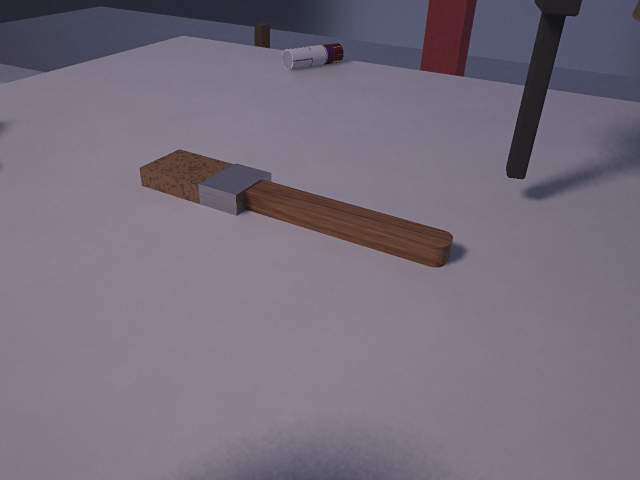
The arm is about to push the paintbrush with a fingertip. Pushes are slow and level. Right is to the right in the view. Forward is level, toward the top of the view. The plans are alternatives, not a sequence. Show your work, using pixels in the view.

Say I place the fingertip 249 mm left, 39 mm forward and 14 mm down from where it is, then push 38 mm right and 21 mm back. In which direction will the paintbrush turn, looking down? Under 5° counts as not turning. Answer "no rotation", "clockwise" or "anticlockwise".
Center of mass: [266, 197]
Path: [117, 155] to [167, 170]
The line of the push goes through the center of mass.
That leaves almost no lever to turn it.
Answer: no rotation

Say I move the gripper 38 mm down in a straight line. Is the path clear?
Path of the gripper's tip: [514, 174] to [501, 229]
Height above the table: 19 mm to -19 mm
After 20 mm, a finger hits the table at [515, 209].
Answer: No.

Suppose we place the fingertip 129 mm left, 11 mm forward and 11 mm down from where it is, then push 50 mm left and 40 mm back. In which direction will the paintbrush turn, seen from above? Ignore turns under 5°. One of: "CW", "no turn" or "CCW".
Center of mass: [266, 197]
Path: [298, 175] to [206, 202]
Looking along the push, its line passes 11 mm right of the center of mass.
Pushing on the right turns it counterclockwise.
Answer: CCW

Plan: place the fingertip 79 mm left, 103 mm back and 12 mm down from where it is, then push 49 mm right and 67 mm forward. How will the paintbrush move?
Center of mass: [266, 197]
Path: [401, 288] to [474, 219]
Looking along the push, its line passes 105 mm right of the center of mass.
Pushing on the right turns it counterclockwise.
Answer: It slides, and turns counterclockwise by about 20° (seen from above).

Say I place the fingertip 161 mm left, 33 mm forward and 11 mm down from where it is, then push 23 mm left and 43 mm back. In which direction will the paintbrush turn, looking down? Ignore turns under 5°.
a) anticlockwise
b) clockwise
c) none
Center of mass: [266, 197]
Path: [249, 159] to [201, 186]
Looking along the push, its line passes 37 mm right of the center of mass.
Pushing on the right turns it counterclockwise.
Answer: a

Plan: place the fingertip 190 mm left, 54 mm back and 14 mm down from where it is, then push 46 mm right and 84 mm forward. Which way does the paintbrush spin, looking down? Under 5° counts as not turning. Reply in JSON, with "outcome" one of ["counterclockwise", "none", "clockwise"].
Center of mass: [266, 197]
Path: [175, 228] to [275, 167]
Looking along the push, its line passes 21 mm left of the center of mass.
Pushing on the left turns it clockwise.
Answer: {"outcome": "clockwise"}
